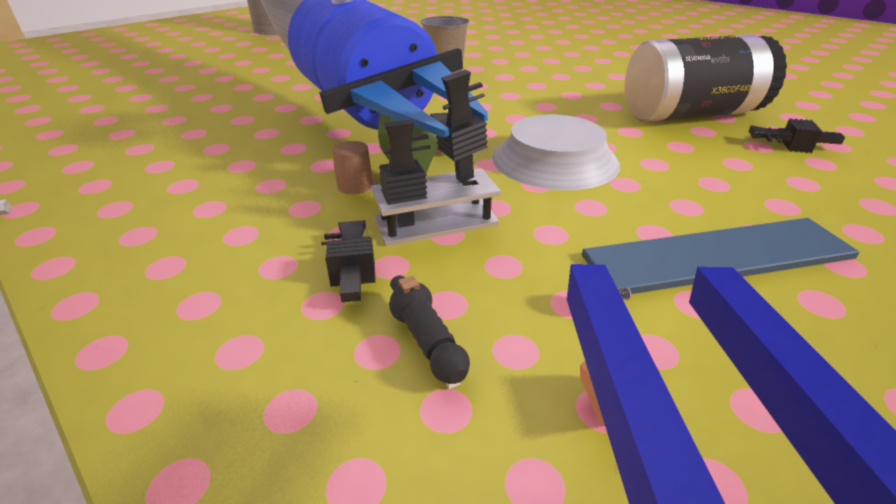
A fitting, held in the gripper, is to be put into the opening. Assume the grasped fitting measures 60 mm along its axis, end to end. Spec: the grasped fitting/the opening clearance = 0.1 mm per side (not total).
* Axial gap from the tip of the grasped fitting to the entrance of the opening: 1 mm
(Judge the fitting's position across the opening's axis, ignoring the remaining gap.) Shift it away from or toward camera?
Toward
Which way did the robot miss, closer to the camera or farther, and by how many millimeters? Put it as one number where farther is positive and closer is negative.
+4 mm
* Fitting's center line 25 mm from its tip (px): (461, 139)
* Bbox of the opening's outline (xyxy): [460, 179, 479, 186]
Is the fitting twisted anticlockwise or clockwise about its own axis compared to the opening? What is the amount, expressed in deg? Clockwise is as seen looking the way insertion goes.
Hard to tell from this view: somewhere between 1.0° anticlockwise and 32.0° anticlockwise. I'd look again from closer, or from another side.
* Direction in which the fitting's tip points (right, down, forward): [0.10, 0.75, 0.66]
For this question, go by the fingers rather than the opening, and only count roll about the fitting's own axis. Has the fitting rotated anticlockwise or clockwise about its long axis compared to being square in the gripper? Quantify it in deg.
Can't tell exactly from this view: somewhere between 25.0° clockwise and 5.0° anticlockwise. I'd look again from closer, or from another side.
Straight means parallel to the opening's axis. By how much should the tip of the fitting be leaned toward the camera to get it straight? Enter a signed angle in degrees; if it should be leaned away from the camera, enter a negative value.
5.3°
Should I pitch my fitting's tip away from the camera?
No.
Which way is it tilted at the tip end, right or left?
right
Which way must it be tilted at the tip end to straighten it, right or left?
left
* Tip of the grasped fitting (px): (465, 178)
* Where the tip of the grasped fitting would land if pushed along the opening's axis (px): (465, 180)
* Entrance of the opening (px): (470, 183)
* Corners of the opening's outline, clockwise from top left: (460, 182), (475, 179), (479, 184), (464, 186)
